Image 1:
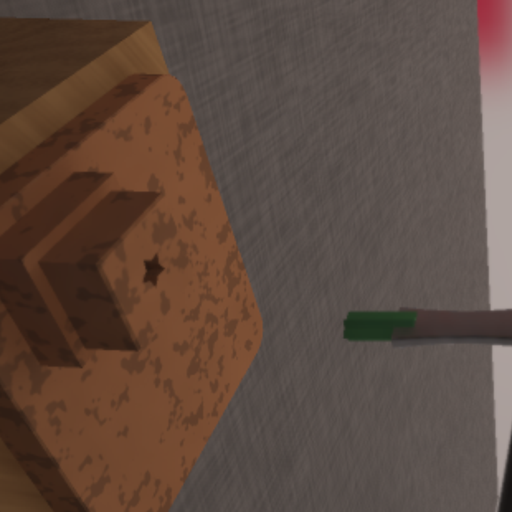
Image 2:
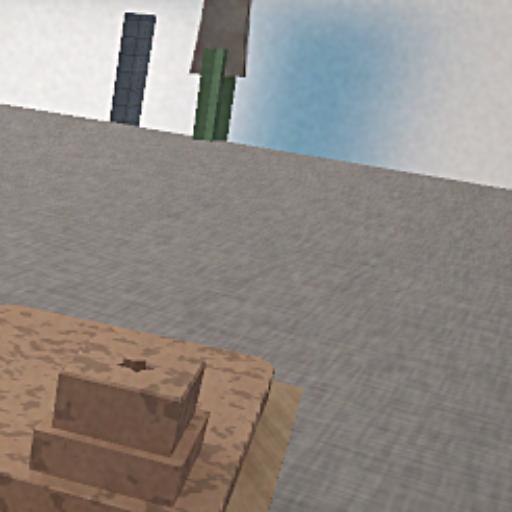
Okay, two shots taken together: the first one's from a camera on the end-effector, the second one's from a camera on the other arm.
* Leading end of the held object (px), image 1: [346, 327]
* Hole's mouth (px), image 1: [153, 270]
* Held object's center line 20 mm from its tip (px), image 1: [476, 327]
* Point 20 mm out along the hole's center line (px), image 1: [280, 275]
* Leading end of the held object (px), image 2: [208, 139]
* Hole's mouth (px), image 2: [135, 365]
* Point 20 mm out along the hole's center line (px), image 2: [161, 222]
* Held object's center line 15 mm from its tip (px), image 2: [226, 9]
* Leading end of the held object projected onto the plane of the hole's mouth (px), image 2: [166, 353]
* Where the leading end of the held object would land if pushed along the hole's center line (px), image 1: [158, 318]

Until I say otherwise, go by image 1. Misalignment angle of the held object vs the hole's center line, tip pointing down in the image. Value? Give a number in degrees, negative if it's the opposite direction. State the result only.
3

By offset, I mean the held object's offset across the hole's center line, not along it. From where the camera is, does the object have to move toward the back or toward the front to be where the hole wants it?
front

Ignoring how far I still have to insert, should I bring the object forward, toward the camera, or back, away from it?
I should bring it forward.

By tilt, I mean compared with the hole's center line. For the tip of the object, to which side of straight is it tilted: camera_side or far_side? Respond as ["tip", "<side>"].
["tip", "camera_side"]

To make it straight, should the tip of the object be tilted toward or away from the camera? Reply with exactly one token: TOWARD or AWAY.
AWAY

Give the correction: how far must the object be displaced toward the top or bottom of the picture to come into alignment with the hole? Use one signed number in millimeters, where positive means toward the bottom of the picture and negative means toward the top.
-7.3 mm

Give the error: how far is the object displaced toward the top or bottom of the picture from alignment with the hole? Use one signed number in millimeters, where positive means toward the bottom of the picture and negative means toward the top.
+7.3 mm

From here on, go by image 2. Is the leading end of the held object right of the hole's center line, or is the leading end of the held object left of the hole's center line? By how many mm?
Right, 4.1 mm

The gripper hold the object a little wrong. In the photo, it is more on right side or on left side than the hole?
Right side
